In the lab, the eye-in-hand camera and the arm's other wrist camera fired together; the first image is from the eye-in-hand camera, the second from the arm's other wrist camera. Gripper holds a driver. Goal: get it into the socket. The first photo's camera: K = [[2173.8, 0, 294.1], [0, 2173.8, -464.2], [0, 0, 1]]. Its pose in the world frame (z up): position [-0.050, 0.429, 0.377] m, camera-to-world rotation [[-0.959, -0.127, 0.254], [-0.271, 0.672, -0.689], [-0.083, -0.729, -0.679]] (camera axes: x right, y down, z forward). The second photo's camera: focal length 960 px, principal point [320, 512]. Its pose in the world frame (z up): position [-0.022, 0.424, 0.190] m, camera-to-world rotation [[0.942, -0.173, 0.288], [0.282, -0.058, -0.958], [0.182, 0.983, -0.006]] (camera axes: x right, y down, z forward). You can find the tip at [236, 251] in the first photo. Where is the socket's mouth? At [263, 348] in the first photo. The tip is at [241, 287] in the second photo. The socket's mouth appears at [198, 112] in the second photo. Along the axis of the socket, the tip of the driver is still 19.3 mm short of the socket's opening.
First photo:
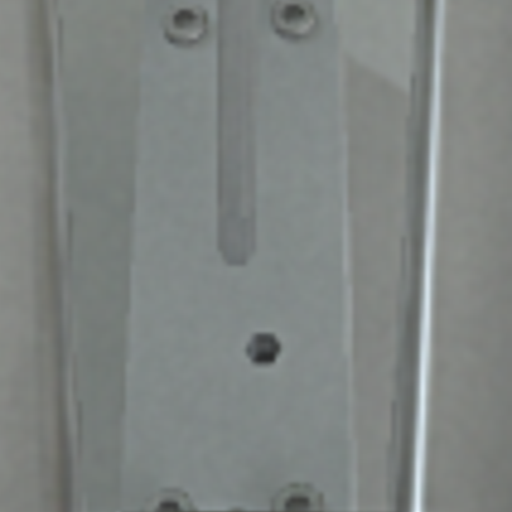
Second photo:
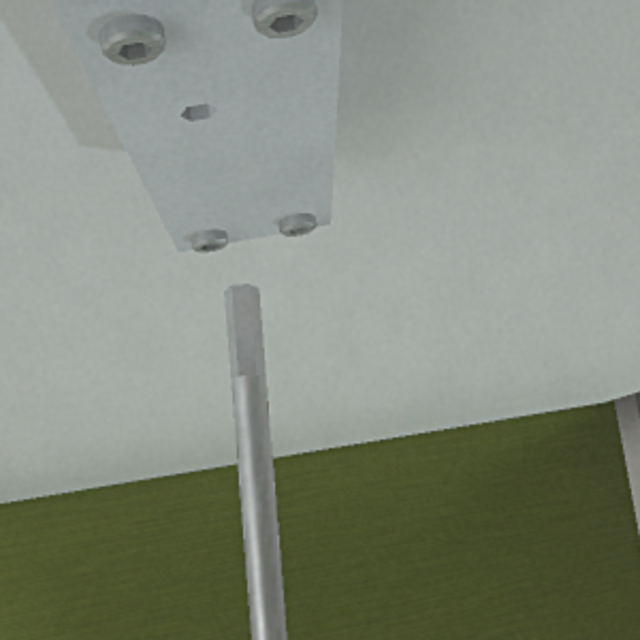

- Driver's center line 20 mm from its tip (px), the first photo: [237, 149]
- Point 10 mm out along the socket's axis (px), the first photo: [255, 305]
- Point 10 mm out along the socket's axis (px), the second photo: [215, 202]
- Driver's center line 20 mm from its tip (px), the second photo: [255, 468]
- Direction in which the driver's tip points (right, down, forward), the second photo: [-0.08, -1.00, 0.00]
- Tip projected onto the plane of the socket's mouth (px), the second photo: [209, 115]
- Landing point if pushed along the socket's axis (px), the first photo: [254, 338]
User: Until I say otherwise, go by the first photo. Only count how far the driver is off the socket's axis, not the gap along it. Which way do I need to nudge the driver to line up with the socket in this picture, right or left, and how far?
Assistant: Right, 1 mm
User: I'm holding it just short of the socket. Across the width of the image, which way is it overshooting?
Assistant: To the left.
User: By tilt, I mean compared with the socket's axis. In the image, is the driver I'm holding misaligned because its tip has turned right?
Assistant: No
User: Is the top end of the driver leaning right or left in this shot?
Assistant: Right.
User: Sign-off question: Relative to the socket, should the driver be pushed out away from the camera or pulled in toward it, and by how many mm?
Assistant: In toward the camera, 1 mm
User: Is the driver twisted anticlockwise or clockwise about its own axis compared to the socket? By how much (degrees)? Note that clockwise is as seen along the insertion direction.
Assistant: Can't tell exactly from this view: somewhere between 24° clockwise and 6° anticlockwise. A closer look or another angle would help.
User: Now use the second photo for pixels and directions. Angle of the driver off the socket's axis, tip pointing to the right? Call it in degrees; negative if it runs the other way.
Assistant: 6
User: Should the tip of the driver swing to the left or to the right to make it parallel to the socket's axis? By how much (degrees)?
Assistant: 6° left
